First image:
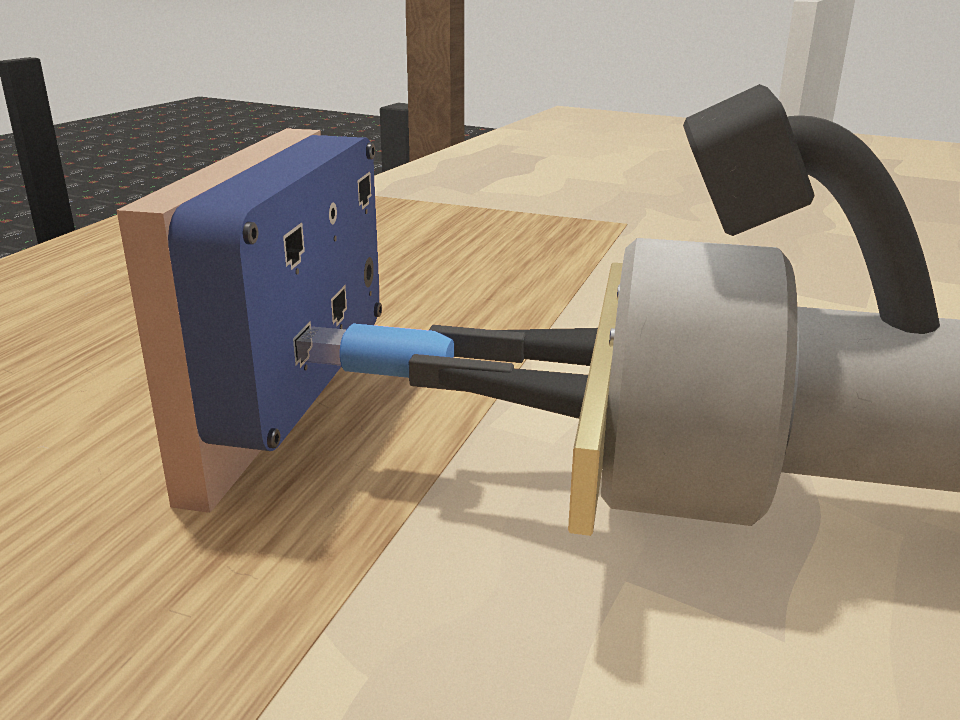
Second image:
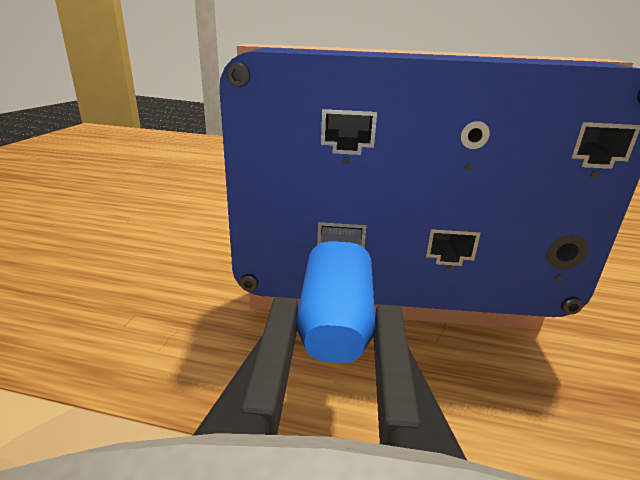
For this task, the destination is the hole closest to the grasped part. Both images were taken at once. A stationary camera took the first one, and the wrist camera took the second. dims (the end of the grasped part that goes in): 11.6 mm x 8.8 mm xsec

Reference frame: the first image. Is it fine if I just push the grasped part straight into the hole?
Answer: Yes. It's lined up and straight, so guide it straight in.
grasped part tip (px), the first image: (303, 342)
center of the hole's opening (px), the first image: (303, 343)
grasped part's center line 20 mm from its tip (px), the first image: (363, 348)
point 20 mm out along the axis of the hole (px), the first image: (363, 348)
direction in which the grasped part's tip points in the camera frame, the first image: [-0.98, -0.10, 0.18]
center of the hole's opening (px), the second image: (341, 237)
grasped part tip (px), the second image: (341, 237)
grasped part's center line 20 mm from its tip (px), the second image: (339, 272)
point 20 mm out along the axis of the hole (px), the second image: (339, 272)
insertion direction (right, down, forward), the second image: [0.07, -0.46, 0.89]
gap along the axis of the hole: 0 mm
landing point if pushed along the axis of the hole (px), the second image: (341, 237)
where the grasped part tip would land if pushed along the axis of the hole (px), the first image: (303, 342)

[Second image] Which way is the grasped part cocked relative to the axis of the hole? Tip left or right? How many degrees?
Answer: 0 deg
